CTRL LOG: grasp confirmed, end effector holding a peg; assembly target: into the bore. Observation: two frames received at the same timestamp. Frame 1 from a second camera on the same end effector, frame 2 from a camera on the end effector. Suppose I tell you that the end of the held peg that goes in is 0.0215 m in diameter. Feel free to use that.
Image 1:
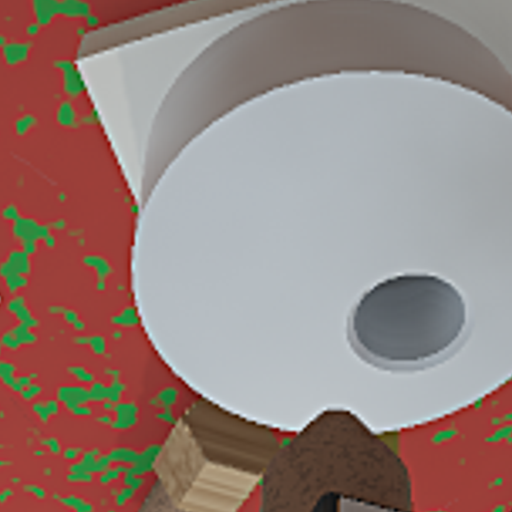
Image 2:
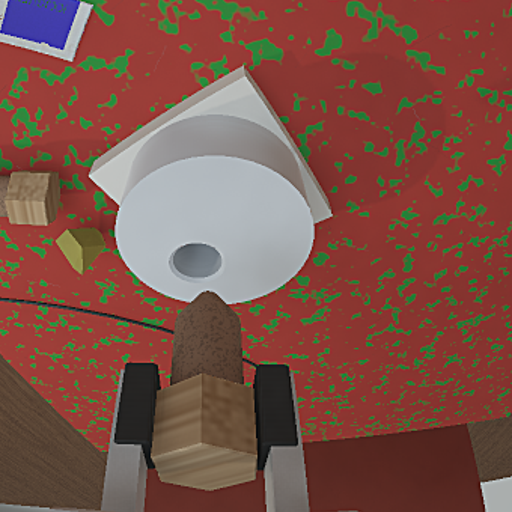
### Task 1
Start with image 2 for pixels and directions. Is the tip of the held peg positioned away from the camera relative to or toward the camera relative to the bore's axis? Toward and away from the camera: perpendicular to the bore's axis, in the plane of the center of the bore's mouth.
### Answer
toward
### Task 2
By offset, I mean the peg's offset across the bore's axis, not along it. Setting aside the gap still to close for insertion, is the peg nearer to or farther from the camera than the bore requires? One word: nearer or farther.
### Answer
nearer
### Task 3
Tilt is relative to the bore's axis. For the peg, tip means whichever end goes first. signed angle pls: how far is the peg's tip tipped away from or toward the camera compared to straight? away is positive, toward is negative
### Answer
+6°
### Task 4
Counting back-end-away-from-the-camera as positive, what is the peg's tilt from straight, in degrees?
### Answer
-6 degrees
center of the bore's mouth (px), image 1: (411, 324)
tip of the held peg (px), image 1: (336, 425)
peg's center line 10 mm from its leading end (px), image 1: (336, 472)
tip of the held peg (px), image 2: (208, 298)
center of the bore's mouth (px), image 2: (197, 263)
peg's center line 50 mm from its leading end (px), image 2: (206, 425)
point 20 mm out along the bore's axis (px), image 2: (195, 297)
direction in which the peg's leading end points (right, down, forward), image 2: [0.00, -0.76, 0.65]
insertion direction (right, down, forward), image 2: [0.01, -0.82, 0.57]
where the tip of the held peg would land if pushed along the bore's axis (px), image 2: (209, 226)
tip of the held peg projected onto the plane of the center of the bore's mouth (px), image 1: (316, 276)
